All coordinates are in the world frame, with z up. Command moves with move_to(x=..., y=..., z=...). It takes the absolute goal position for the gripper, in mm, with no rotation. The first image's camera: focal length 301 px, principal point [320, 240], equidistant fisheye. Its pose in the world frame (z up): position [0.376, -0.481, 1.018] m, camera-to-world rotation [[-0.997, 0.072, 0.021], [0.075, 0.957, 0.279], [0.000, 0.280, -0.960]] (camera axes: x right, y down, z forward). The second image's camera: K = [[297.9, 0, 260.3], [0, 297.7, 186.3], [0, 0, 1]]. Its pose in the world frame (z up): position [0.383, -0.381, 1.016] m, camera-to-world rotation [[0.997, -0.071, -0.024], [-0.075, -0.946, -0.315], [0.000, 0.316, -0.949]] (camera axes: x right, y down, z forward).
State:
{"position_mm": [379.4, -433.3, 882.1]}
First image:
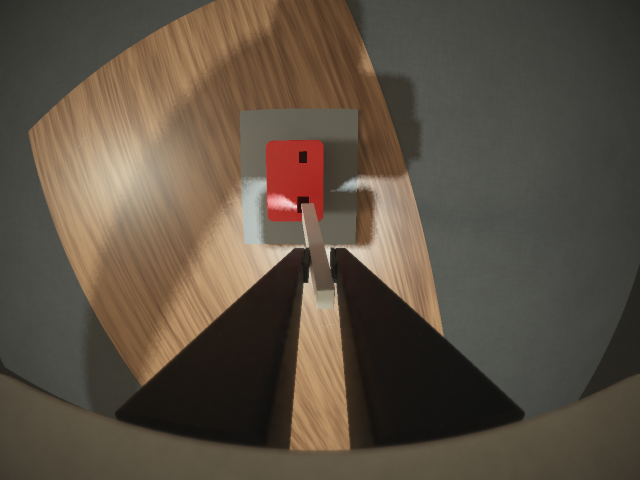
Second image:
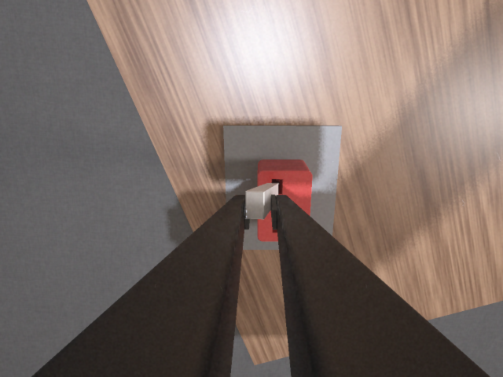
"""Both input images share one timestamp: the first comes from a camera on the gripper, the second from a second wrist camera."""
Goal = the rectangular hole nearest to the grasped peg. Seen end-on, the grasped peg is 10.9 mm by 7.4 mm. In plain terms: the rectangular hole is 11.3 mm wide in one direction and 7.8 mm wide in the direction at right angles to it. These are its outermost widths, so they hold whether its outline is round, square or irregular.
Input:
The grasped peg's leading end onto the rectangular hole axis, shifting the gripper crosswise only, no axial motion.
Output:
move_to(x=382.7, y=-435.2, z=882.1)
